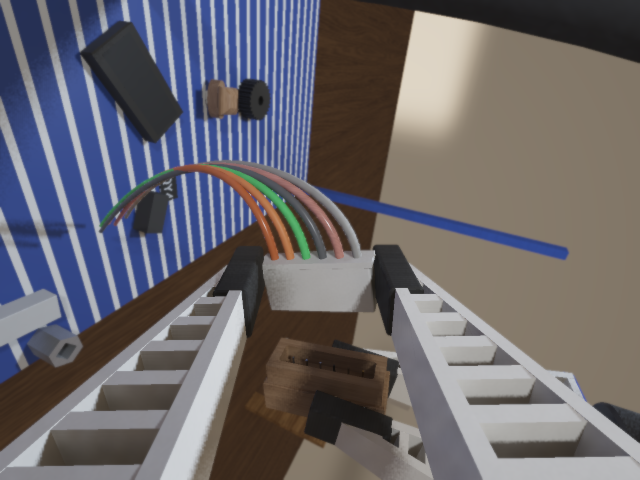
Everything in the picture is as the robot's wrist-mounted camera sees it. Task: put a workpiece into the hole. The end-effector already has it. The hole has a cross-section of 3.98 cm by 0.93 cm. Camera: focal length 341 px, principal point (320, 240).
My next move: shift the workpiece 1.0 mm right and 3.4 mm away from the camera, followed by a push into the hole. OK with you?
Not yet. Tilt the workpiece's back end 8° right and 3° toward the camera, pivoting on its leading end. Then make that move, and slide it straight in.

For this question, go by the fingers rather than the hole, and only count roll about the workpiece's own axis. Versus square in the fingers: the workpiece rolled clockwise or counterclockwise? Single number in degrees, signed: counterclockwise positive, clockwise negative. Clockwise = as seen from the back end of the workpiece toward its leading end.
-16

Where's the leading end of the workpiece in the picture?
(323, 304)

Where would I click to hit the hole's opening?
(327, 361)

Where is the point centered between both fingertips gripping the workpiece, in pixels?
(318, 265)

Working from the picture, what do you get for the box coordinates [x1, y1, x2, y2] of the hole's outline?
[278, 345, 376, 379]

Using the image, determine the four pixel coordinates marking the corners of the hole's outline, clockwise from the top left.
(286, 345), (376, 362), (373, 379), (278, 360)

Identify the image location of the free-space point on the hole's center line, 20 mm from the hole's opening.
(326, 322)

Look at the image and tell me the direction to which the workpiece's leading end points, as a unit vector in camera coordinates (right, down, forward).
[0.16, 0.91, 0.37]

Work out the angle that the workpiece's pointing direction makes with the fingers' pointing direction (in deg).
90°

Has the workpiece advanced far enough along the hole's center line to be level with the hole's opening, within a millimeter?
No

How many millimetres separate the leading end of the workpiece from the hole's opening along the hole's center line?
31.0 mm

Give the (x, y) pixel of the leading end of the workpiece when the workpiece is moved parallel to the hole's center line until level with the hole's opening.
(324, 367)

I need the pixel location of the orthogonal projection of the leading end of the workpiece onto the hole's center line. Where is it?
(325, 299)

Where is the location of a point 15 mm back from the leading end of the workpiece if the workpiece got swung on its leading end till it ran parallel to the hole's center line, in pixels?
(322, 269)
